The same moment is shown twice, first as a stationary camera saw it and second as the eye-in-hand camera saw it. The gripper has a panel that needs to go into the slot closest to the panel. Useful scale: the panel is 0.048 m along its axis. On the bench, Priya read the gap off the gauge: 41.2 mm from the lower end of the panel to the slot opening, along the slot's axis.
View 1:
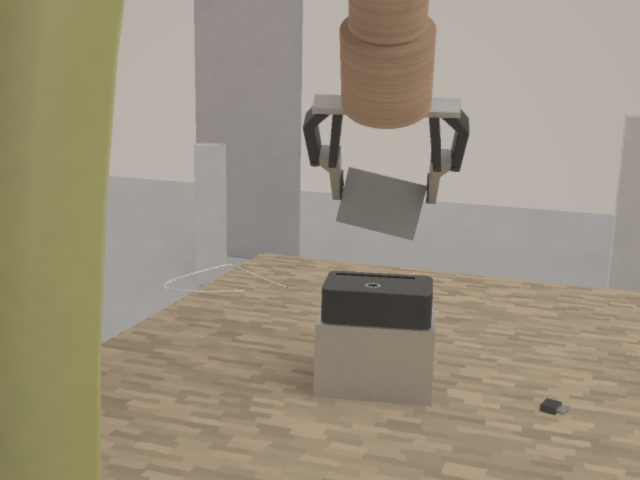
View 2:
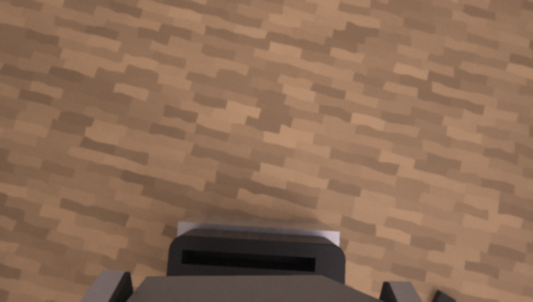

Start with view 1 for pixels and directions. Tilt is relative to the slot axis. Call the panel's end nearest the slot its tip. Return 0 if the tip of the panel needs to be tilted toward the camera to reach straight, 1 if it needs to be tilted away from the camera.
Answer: 1

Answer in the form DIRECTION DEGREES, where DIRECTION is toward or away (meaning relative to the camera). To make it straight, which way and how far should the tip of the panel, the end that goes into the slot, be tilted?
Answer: away 5

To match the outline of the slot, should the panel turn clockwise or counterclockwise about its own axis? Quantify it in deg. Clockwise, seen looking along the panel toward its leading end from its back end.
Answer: 1 degree clockwise

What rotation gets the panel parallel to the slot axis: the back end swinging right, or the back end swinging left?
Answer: Left

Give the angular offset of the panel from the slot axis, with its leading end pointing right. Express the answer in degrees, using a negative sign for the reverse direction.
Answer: -12

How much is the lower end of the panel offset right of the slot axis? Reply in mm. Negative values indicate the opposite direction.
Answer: -2

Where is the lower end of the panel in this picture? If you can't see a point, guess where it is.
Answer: (374, 230)

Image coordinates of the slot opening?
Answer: (375, 275)

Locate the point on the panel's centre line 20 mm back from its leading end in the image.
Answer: (380, 208)

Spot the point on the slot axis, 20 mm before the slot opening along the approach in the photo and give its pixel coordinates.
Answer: (376, 254)

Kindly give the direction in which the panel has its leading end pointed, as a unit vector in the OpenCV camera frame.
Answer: [-0.23, 0.96, 0.15]

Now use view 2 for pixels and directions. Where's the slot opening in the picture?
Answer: (248, 260)

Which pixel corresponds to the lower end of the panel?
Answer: (238, 284)

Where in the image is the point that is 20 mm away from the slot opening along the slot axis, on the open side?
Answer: (246, 270)

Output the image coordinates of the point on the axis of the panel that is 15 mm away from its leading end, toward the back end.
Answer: (244, 293)

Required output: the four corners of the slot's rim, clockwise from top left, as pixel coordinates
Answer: (182, 249), (315, 257), (315, 272), (181, 263)

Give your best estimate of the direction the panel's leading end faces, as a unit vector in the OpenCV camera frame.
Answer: [-0.22, 0.21, 0.95]

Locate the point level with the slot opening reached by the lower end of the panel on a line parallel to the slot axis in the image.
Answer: (244, 261)

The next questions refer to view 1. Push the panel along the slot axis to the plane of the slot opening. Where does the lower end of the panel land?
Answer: (372, 275)
